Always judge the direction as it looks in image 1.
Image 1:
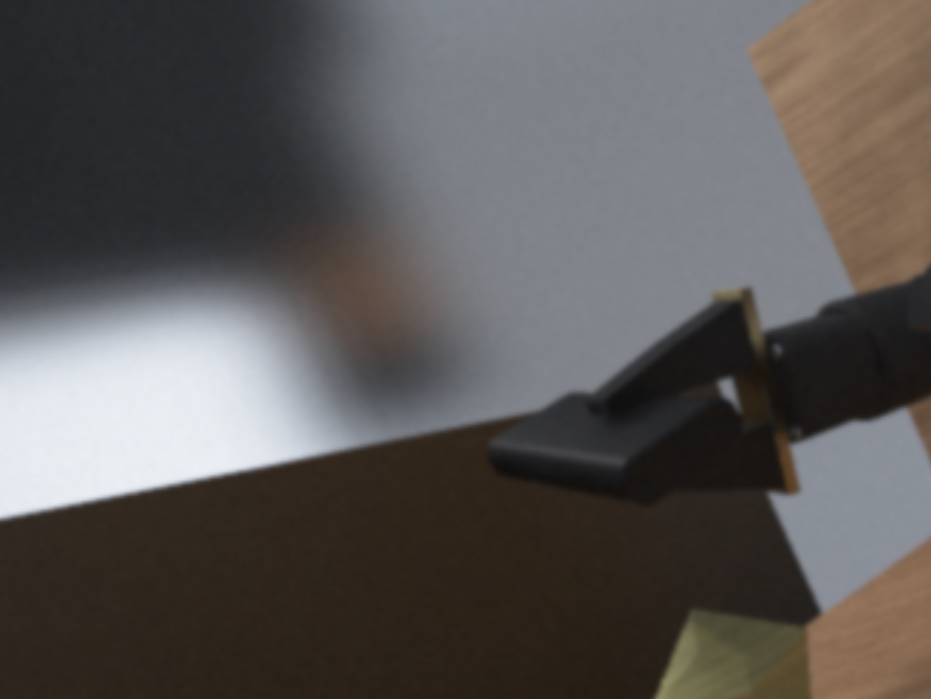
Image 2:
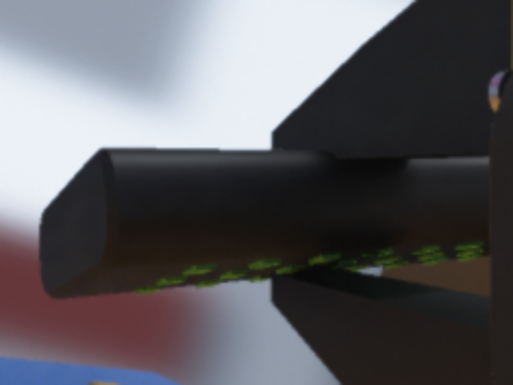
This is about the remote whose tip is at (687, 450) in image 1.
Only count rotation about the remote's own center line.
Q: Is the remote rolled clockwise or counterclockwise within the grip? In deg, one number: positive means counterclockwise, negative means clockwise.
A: +16

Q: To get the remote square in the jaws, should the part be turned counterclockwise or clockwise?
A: Clockwise
